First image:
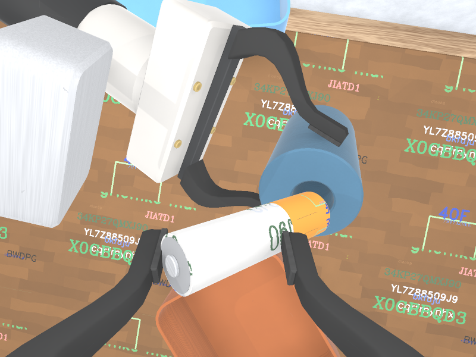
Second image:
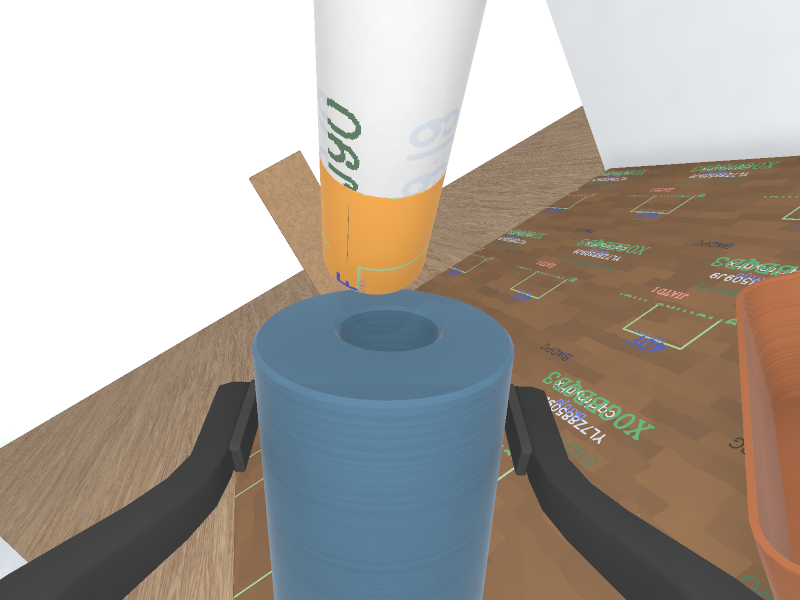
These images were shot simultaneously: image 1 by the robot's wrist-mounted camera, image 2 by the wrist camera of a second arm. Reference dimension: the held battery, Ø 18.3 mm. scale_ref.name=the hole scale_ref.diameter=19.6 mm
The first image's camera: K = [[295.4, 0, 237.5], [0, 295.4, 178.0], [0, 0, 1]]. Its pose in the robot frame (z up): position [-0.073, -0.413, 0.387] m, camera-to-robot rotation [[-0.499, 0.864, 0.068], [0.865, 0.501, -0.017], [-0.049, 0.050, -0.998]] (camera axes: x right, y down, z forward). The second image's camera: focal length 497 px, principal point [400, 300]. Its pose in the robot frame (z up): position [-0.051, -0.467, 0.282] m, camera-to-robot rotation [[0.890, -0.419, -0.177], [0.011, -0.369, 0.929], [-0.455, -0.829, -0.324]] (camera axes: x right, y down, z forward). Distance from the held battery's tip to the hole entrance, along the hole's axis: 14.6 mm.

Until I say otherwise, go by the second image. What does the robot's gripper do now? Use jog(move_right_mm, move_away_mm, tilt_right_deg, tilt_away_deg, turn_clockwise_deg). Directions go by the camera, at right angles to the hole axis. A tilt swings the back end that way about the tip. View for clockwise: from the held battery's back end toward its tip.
jog(3.0, 0.7, -4, 35, 0)
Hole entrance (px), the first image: [312, 200]
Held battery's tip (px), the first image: [311, 212]
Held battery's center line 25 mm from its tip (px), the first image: [271, 228]
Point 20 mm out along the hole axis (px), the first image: [308, 225]
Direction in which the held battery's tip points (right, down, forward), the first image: [0.76, -0.16, 0.63]
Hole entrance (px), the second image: [389, 325]
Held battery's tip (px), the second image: [374, 253]
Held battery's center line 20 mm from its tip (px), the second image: [382, 168]
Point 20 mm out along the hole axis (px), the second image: [391, 223]
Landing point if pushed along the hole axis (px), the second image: [373, 327]
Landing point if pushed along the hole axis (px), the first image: [314, 195]
